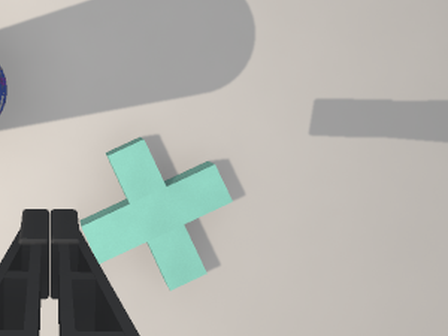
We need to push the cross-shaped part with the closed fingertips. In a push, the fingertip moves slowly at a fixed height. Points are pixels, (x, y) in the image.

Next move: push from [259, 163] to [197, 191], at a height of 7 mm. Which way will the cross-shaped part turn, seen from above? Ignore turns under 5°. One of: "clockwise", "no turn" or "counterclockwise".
no turn
